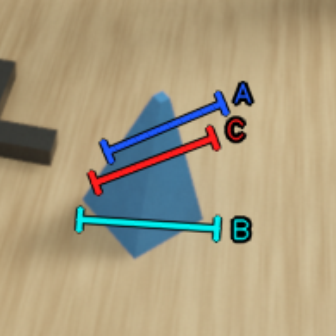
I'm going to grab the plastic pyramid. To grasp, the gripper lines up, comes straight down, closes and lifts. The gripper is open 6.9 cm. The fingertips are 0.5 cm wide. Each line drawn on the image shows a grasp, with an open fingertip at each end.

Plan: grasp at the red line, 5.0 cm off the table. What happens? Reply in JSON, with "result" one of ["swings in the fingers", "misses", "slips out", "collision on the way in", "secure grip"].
{"result": "secure grip"}
